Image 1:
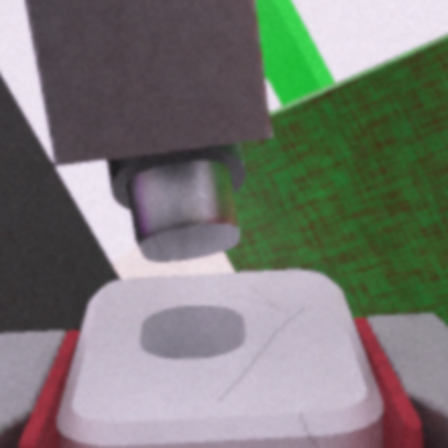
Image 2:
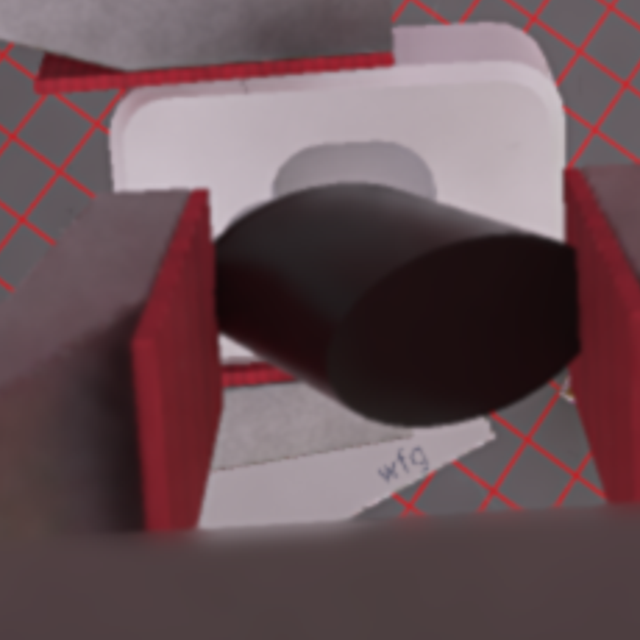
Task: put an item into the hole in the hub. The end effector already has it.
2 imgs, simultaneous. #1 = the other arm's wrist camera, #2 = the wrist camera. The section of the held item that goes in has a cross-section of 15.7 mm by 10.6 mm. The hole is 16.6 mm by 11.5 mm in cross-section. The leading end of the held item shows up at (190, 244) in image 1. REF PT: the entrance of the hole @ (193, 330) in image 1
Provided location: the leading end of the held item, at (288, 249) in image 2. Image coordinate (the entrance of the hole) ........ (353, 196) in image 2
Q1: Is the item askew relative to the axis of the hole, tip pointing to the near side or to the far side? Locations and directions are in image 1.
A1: near side
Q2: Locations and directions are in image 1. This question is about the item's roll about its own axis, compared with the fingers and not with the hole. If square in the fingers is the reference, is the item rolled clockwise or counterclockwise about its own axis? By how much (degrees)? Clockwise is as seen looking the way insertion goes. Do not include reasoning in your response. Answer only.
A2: counterclockwise, 2.4°
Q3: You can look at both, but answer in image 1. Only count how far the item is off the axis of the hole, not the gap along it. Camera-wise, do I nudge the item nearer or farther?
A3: farther
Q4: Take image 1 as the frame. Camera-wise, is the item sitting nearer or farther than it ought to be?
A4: nearer
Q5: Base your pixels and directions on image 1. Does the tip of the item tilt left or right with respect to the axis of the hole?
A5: right
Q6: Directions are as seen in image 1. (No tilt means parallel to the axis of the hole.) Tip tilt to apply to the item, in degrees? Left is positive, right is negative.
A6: +7.3°
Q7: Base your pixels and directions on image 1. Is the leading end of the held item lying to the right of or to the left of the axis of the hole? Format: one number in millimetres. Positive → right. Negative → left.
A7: 0.1
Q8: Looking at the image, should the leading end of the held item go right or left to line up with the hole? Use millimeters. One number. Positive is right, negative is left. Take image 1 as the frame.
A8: -0.1
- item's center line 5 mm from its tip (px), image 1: (181, 197)
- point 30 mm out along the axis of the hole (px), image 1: (180, 58)
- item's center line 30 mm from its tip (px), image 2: (462, 324)
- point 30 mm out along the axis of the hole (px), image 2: (353, 332)
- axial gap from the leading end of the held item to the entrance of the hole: 11.7 mm
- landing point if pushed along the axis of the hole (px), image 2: (293, 202)
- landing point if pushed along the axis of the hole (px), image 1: (195, 351)
